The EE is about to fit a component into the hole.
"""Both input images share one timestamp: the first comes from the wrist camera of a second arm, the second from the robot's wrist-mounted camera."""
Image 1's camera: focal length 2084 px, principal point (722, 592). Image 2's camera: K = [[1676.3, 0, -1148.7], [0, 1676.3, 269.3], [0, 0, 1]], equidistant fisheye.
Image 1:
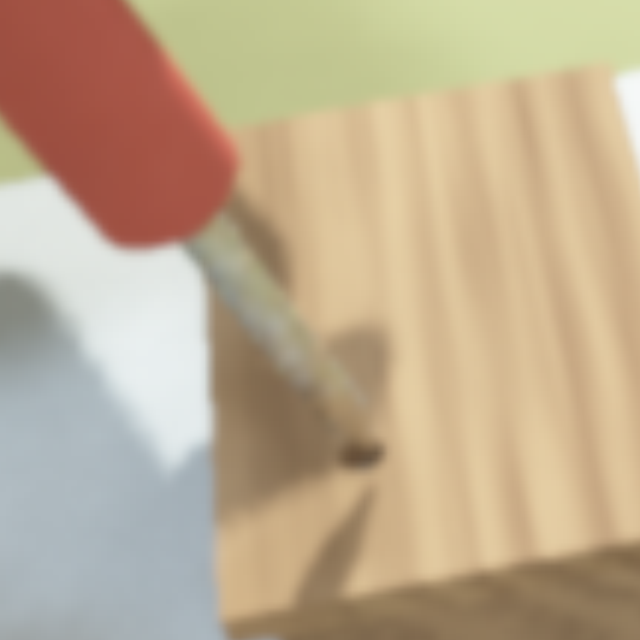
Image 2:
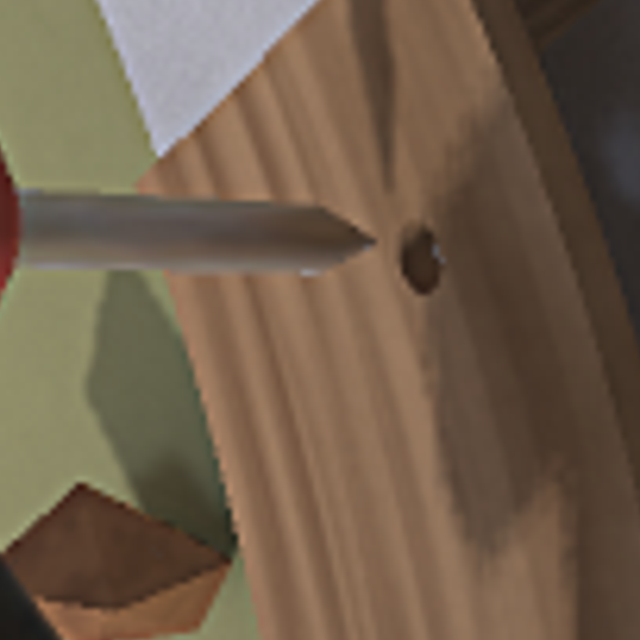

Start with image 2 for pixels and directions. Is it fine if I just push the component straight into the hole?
No. Tilt the component's rear end 10° down in the image and 14° away from the camera, pivoting on its tip. Shift the component 0.15 cm down in the image and 0.16 cm towards the camera. Then guide it straight in.
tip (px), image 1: (374, 448)
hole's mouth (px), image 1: (361, 454)
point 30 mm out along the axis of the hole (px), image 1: (279, 159)
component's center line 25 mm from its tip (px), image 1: (223, 259)
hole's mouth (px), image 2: (419, 257)
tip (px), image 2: (373, 242)
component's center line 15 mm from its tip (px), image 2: (204, 235)
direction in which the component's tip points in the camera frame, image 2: [1.00, 0.02, -0.02]
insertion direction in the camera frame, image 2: [0.95, -0.20, -0.23]
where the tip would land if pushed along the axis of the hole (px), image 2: (397, 235)
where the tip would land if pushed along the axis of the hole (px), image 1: (379, 465)
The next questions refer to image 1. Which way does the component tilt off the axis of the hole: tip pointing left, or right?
right
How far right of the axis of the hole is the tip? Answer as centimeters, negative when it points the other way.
+0.12
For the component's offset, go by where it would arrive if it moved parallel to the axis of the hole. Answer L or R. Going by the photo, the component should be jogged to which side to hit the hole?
L
